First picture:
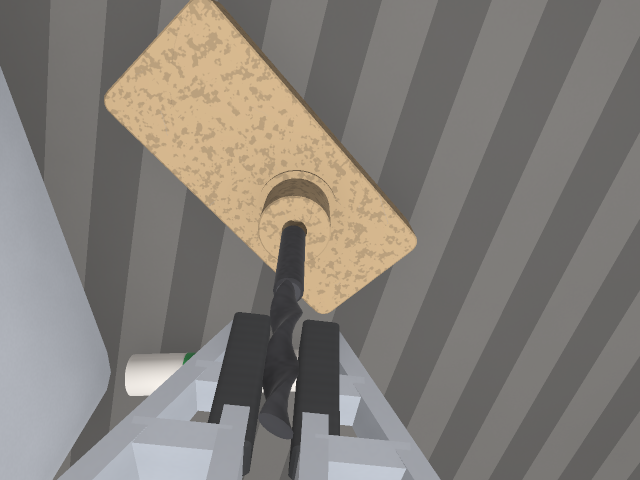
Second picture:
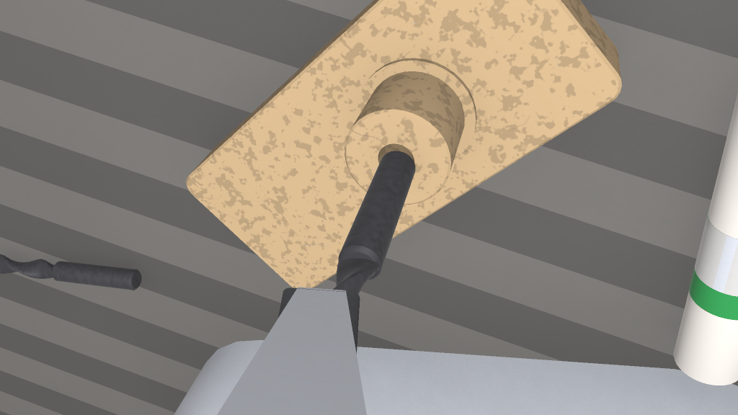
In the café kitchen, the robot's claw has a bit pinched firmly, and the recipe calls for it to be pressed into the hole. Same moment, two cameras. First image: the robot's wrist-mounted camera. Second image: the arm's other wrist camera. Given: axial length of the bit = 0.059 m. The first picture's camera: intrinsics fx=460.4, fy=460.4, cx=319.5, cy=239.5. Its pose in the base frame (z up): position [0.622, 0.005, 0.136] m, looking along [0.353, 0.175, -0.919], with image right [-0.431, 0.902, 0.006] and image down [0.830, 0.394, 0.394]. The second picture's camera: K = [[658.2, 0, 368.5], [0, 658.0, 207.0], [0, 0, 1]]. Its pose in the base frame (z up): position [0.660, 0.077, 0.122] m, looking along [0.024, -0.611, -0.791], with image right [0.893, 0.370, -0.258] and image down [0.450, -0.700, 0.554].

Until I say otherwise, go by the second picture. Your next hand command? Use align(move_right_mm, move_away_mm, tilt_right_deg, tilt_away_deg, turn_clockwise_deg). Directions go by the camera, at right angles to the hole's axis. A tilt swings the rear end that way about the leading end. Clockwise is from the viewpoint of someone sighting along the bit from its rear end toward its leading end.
align(-0.7, 0.1, -1, 1, 0)
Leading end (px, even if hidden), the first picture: (293, 235)
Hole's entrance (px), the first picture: (294, 231)
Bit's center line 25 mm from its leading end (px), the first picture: (288, 288)
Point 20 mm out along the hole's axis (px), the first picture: (290, 268)
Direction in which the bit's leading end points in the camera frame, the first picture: [-0.01, -0.42, 0.91]
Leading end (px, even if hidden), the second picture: (398, 165)
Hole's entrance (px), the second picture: (396, 160)
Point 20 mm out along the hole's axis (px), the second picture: (364, 230)
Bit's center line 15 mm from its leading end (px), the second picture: (378, 216)
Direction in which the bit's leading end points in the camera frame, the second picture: [0.23, -0.55, 0.80]
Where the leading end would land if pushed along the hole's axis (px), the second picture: (399, 161)
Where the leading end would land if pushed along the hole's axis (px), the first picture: (293, 233)
